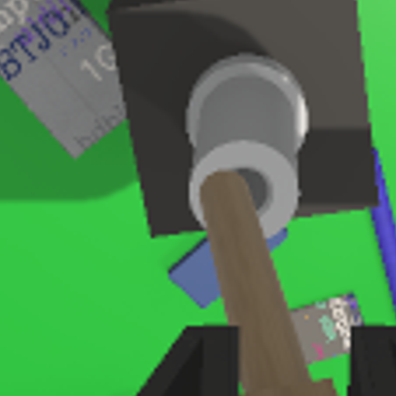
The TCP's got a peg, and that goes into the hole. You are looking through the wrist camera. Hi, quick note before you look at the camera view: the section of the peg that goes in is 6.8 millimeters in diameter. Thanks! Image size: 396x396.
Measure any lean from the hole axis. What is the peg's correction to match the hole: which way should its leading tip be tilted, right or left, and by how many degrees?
Right, 6.8 degrees

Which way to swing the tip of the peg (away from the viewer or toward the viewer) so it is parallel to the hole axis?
toward

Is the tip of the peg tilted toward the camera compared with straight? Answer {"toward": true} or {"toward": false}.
{"toward": false}

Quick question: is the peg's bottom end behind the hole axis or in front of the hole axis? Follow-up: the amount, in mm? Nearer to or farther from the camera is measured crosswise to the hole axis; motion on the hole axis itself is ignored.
in front, 4.1 mm

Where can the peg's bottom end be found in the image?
(223, 193)

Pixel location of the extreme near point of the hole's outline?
(245, 170)

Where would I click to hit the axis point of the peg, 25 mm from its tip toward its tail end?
(243, 263)

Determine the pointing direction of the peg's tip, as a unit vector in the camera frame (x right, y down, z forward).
[-0.10, -0.42, 0.90]

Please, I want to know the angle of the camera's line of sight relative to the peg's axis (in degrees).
20.0°

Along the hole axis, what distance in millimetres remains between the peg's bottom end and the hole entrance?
11.1 mm

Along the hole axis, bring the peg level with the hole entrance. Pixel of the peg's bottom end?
(226, 165)
